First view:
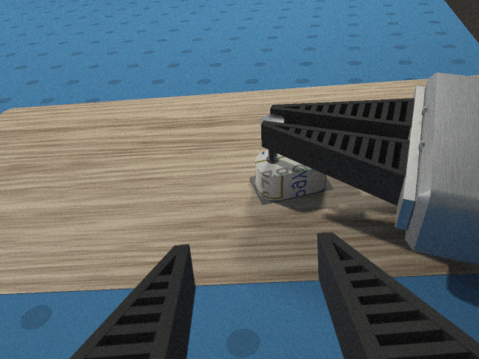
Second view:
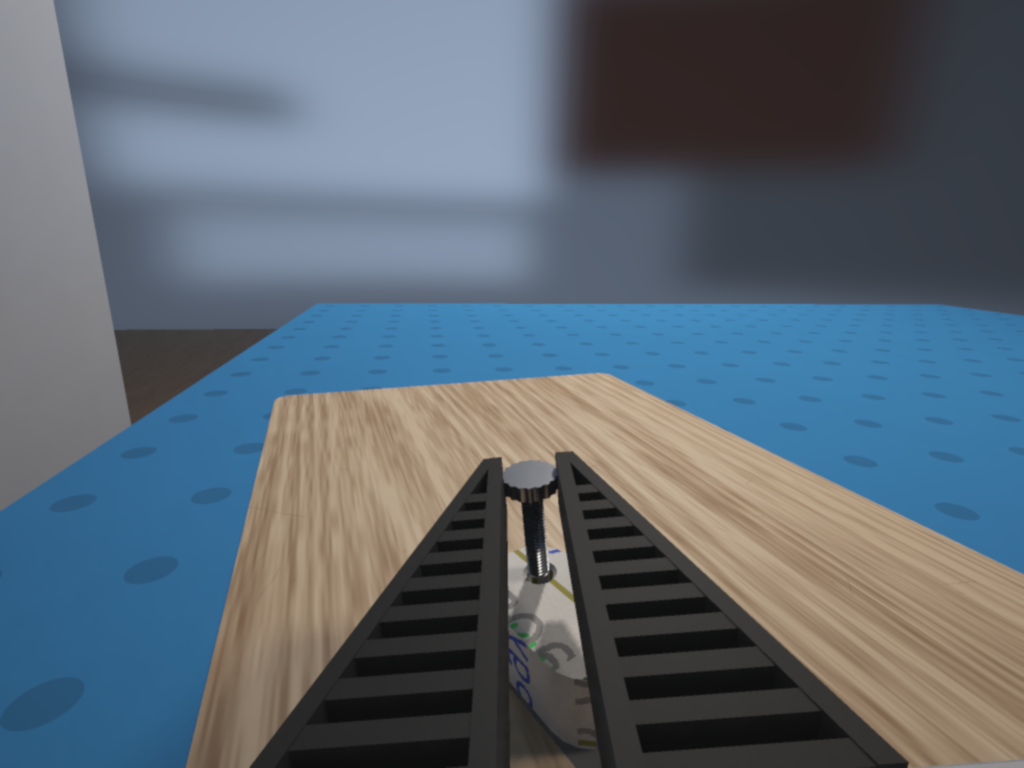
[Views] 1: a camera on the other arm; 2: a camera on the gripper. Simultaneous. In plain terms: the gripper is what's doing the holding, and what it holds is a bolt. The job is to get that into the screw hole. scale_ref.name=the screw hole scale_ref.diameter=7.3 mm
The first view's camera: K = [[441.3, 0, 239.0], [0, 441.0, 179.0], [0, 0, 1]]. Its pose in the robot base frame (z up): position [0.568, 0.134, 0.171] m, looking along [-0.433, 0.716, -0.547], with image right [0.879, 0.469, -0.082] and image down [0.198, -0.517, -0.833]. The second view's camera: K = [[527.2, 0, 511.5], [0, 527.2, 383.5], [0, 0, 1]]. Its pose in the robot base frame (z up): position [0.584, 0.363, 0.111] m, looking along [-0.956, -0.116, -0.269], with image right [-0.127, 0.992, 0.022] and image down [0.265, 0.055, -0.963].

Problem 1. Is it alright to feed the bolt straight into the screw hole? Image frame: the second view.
Yes. It's lined up and straight, so slide it straight in.
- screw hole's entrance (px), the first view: (273, 159)
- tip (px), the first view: (272, 159)
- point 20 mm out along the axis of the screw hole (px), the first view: (273, 133)
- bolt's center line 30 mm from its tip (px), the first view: (272, 120)
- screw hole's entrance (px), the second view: (539, 572)
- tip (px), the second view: (538, 571)
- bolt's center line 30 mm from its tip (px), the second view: (529, 474)
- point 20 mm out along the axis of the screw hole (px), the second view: (534, 509)
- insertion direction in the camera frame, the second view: [0.09, 0.94, 0.34]
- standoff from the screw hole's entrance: 0 mm
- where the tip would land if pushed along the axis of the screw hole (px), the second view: (538, 571)
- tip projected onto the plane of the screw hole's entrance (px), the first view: (272, 159)

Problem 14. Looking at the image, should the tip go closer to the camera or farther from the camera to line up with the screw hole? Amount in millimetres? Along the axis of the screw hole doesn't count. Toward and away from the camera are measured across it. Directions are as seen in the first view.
0 mm
